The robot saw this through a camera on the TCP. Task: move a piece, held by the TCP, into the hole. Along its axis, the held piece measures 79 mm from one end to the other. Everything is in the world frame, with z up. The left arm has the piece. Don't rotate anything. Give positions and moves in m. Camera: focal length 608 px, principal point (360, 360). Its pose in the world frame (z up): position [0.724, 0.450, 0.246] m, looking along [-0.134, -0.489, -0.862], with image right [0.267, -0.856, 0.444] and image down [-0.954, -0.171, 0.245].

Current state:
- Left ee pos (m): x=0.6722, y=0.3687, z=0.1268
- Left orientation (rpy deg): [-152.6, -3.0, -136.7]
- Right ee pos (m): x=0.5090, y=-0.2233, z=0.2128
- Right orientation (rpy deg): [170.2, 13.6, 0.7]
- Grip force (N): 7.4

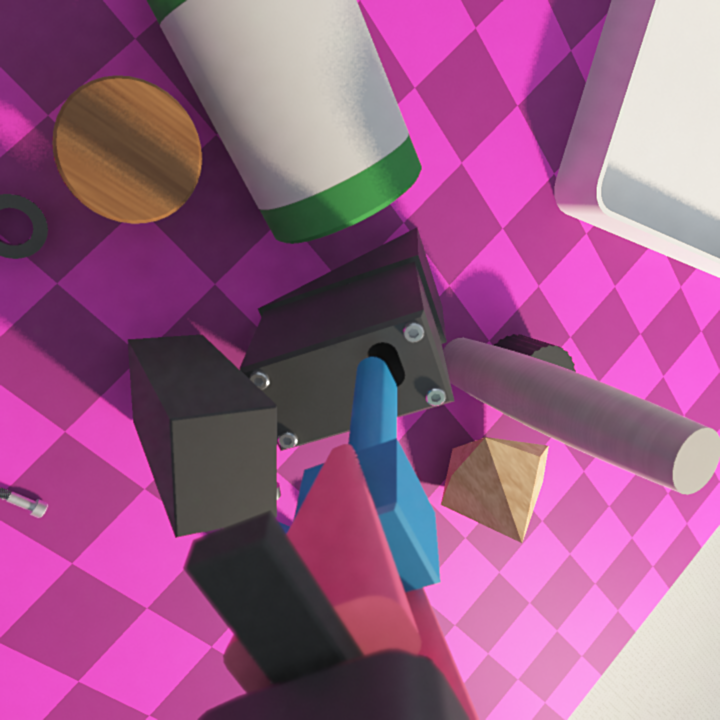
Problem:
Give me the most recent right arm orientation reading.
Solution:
[170.2, 13.6, 0.7]
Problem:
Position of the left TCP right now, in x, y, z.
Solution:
x=0.6722, y=0.3687, z=0.1268
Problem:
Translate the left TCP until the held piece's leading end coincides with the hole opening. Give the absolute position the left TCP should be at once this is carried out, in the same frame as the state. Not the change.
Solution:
x=0.6766, y=0.3635, z=0.1215
